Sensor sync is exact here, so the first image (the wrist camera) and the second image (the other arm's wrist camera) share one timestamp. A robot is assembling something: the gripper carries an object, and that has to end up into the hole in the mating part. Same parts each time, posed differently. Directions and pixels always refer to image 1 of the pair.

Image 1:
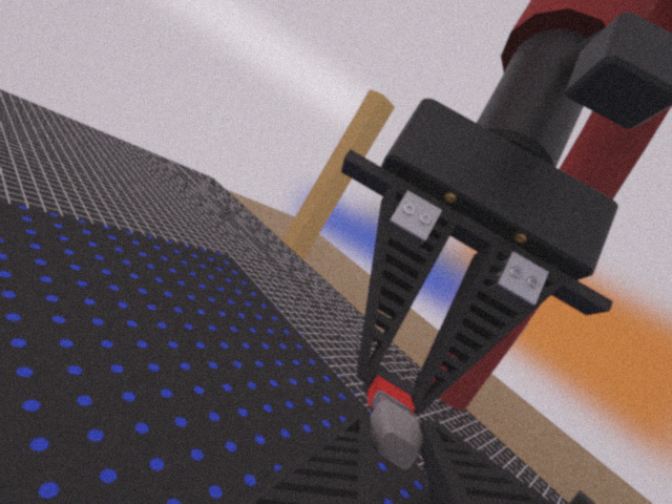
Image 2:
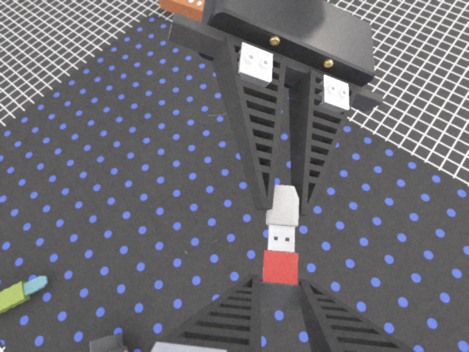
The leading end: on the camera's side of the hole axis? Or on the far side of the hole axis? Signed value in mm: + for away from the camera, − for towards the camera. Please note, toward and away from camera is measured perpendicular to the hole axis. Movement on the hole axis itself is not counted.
-0.1

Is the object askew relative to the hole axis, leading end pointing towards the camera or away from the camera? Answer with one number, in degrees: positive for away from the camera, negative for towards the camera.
+1

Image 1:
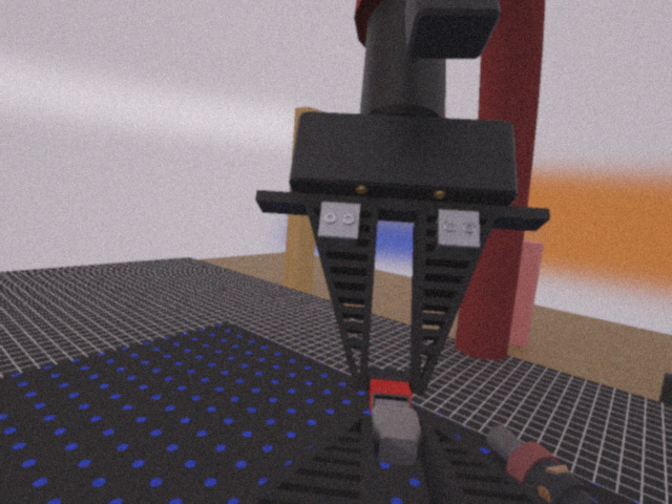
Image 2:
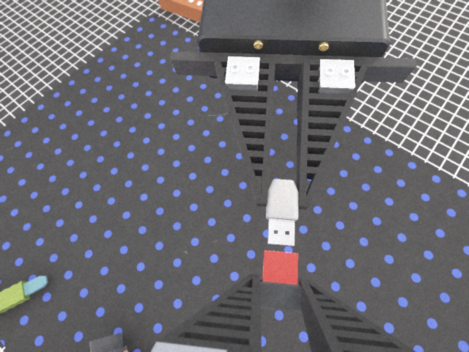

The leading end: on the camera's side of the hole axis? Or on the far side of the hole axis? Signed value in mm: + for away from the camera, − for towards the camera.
0.0

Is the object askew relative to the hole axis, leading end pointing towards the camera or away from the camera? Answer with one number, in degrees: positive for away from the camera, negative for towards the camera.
0

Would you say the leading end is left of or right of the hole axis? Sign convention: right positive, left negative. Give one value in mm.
0.0

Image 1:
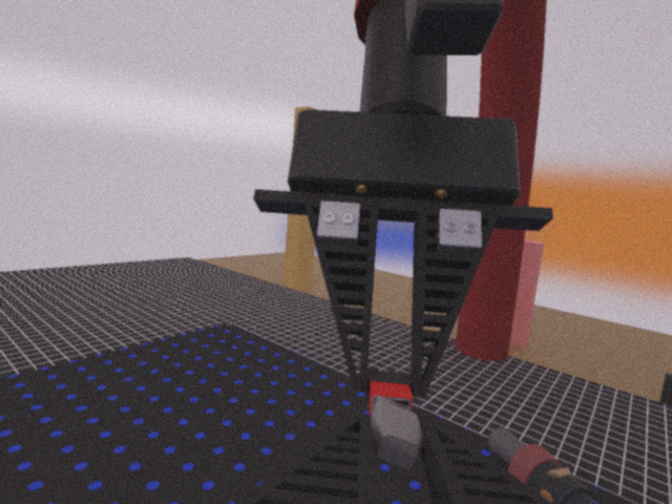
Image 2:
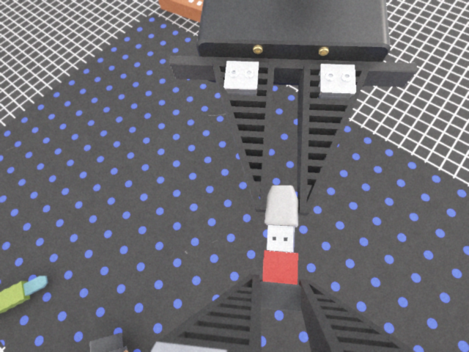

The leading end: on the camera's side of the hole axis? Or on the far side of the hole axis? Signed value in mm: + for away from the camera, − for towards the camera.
0.0

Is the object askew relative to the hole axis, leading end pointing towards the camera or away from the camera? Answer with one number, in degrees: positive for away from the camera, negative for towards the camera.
0

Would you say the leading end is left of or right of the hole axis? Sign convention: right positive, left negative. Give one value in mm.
+0.1

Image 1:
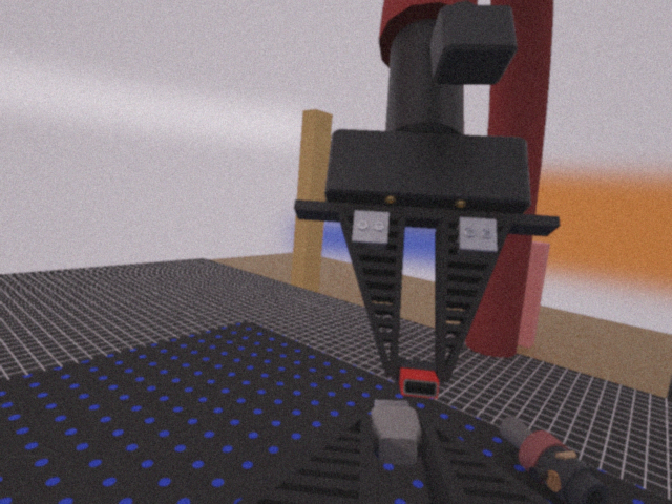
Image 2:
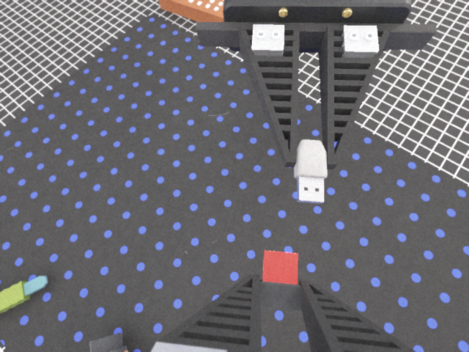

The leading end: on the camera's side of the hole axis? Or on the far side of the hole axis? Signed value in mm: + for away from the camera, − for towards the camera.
-4.9

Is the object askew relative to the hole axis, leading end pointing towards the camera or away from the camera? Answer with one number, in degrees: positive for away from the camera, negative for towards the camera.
0

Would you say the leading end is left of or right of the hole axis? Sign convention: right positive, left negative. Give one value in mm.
-12.5

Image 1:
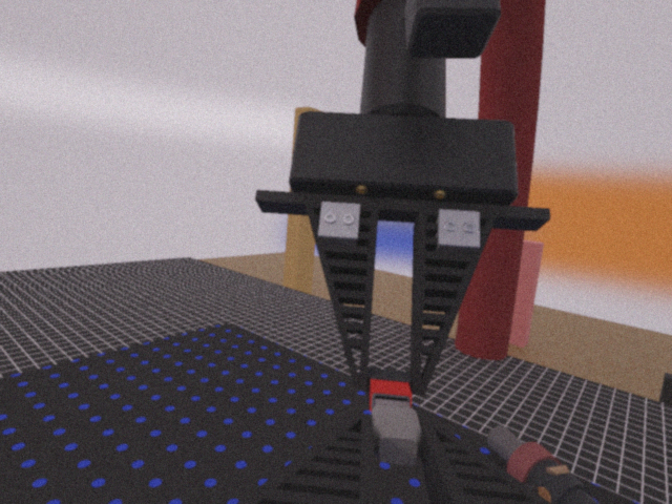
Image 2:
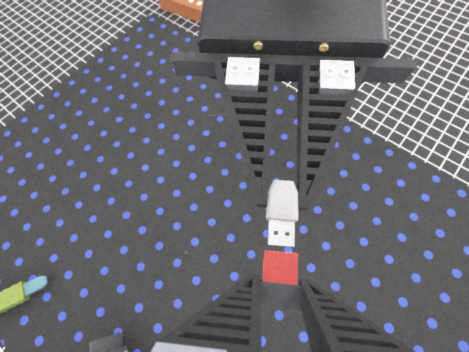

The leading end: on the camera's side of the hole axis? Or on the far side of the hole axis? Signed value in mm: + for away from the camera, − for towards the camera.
0.0

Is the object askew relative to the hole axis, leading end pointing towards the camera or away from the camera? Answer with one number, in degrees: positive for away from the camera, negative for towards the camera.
0

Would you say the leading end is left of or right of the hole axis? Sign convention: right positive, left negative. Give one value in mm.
0.0

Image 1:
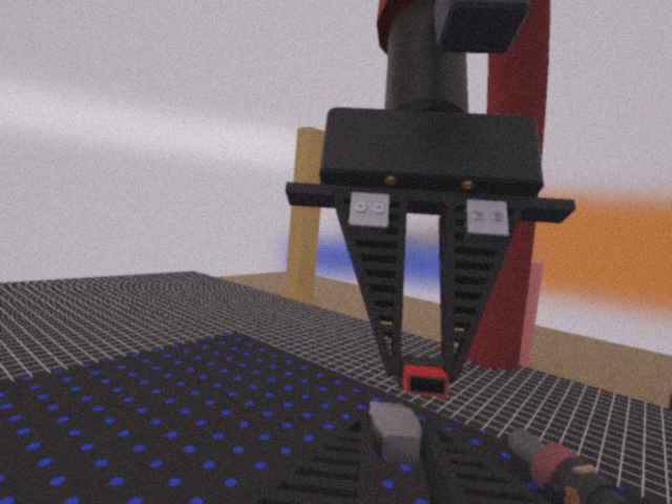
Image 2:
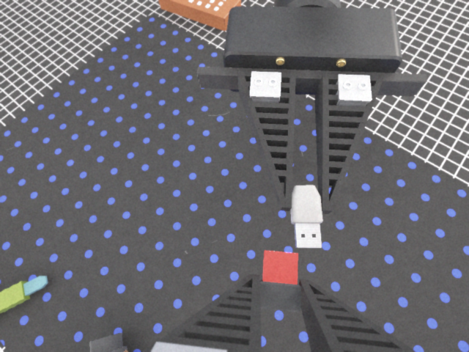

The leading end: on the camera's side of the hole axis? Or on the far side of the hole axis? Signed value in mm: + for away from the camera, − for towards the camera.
+2.6

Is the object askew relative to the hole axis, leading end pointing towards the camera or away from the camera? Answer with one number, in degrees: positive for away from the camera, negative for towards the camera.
-2

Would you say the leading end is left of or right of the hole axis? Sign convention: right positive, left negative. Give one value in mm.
-16.6
